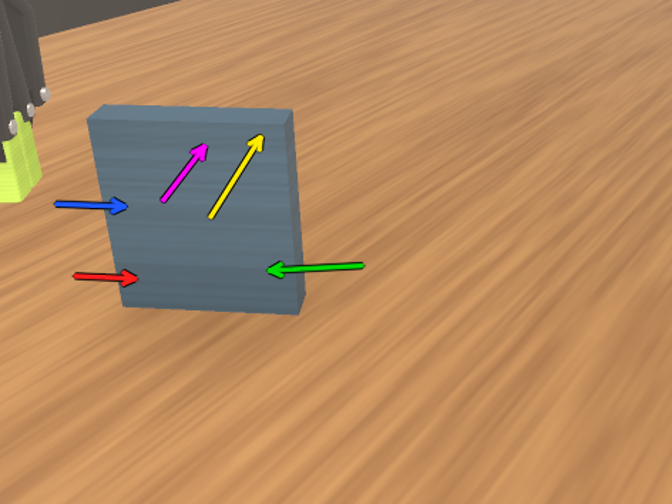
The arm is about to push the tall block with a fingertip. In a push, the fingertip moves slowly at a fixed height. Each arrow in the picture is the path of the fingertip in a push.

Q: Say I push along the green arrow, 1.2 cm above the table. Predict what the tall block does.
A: It slides along with almost no turn.
